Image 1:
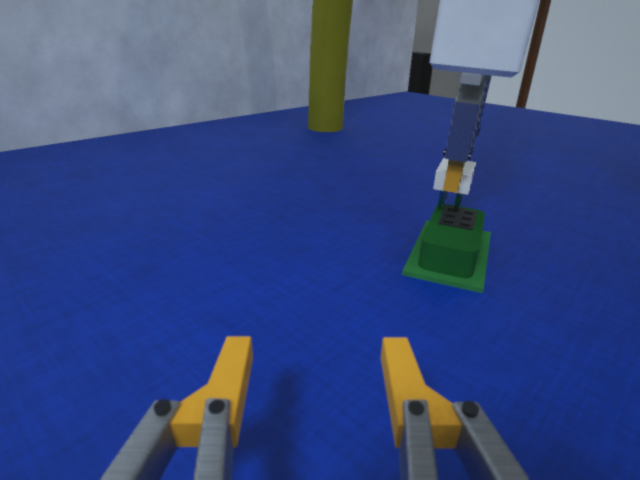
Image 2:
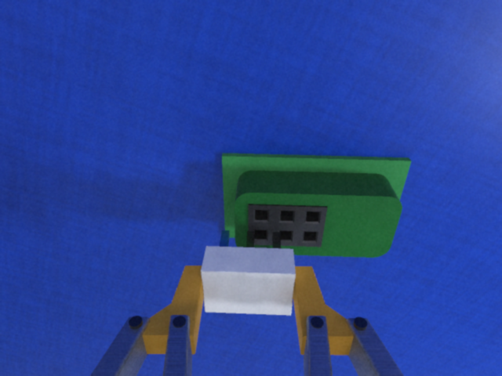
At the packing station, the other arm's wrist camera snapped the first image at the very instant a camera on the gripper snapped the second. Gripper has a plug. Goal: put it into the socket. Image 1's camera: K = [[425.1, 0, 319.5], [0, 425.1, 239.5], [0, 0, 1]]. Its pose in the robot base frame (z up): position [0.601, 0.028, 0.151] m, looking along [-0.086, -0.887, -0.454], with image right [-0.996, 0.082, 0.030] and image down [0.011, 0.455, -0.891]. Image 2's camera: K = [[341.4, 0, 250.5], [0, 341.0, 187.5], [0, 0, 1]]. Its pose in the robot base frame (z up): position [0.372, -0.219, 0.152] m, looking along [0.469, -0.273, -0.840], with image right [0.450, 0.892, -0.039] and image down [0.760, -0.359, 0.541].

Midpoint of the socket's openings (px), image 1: (458, 216)
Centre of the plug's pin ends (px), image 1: (449, 204)
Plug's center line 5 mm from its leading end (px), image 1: (451, 198)
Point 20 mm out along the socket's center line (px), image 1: (463, 191)
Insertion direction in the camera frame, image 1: [-0.03, 0.89, 0.45]
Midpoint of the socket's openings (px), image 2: (286, 226)
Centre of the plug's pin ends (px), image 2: (250, 243)
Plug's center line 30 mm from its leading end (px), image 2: (248, 292)
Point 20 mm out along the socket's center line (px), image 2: (288, 256)
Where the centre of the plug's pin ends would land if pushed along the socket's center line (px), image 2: (251, 239)
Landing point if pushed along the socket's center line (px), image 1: (449, 207)
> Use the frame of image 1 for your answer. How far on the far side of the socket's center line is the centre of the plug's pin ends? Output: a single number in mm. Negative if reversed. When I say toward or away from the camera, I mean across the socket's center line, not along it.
17.0
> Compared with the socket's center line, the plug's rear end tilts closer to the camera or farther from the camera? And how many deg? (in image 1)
0°
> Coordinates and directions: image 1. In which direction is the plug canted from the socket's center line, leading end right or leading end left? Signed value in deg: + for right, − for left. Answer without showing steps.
0
